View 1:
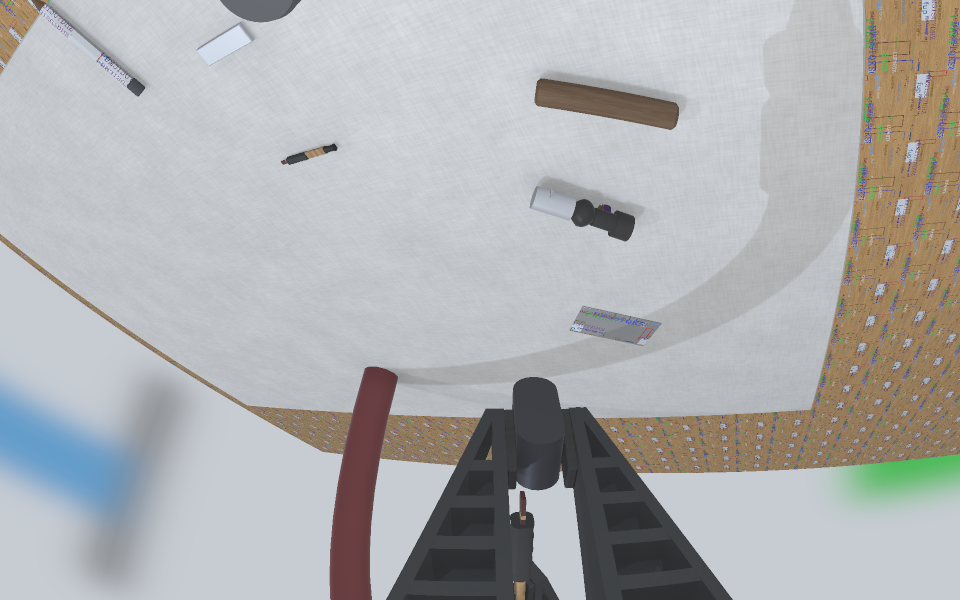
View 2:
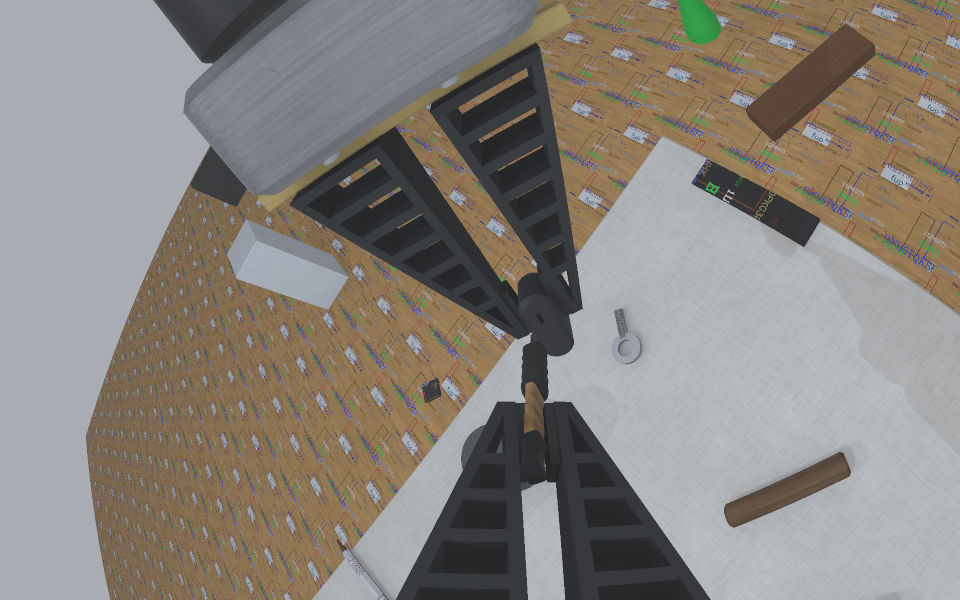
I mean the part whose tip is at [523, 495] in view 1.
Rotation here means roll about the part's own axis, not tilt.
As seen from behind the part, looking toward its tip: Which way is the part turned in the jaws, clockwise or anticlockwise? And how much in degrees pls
Anticlockwise, 28 deg

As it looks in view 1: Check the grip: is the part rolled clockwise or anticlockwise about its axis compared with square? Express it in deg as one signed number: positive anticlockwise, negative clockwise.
-28

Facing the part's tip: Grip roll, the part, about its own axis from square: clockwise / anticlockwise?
Clockwise
